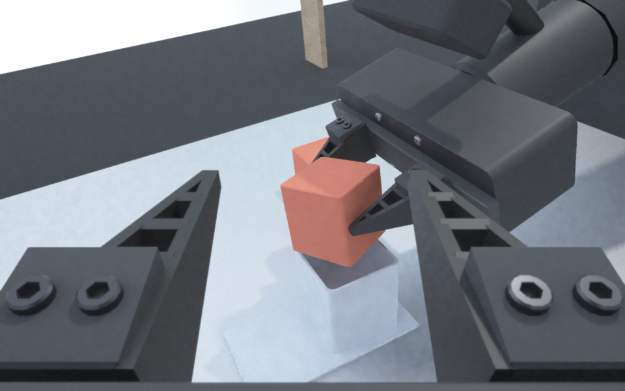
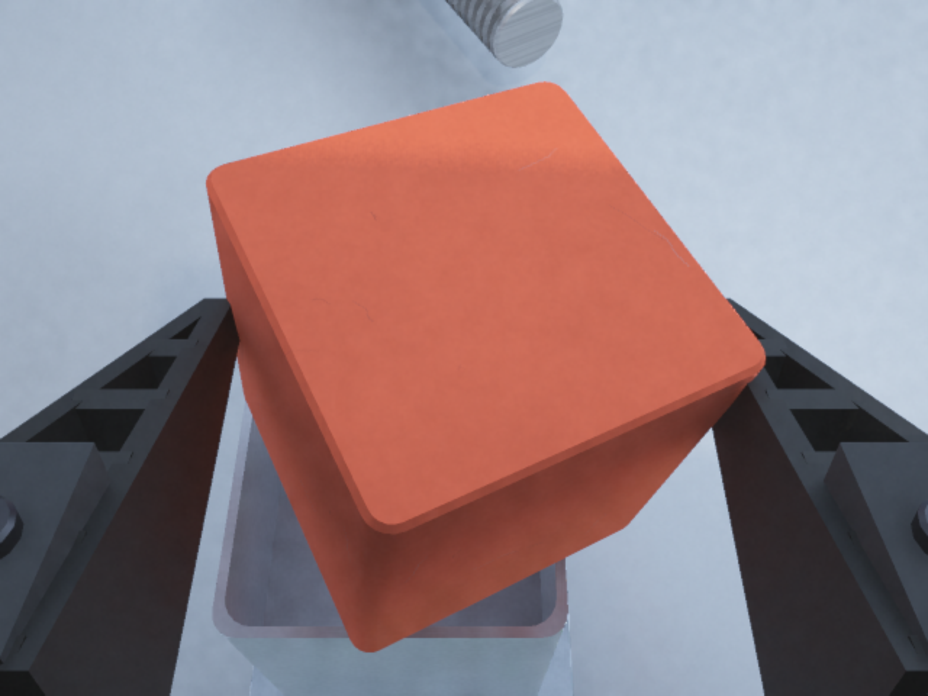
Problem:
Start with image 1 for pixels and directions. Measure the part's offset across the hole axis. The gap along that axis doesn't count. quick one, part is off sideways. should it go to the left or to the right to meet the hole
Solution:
to the right
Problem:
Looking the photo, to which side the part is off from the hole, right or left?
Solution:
Left
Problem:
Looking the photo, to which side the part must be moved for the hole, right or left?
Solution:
Right
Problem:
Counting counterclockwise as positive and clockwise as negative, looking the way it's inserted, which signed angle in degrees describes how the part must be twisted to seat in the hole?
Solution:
-28°
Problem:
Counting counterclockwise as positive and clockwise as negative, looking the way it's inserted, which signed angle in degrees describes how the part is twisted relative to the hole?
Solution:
28°
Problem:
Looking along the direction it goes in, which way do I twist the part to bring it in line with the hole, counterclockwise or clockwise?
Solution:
Twist it 28° clockwise.
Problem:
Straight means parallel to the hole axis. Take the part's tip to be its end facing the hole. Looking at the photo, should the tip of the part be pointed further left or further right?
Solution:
It should be pointed further left.
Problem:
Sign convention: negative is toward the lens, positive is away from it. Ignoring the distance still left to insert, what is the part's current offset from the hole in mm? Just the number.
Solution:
5
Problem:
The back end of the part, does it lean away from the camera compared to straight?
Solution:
Yes
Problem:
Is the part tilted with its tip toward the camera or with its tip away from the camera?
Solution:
It's tilted 7° with its tip toward the camera.
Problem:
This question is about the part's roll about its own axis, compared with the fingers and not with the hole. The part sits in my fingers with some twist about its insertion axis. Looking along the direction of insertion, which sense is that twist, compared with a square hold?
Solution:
Counterclockwise
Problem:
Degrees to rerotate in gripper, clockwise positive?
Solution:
+28°
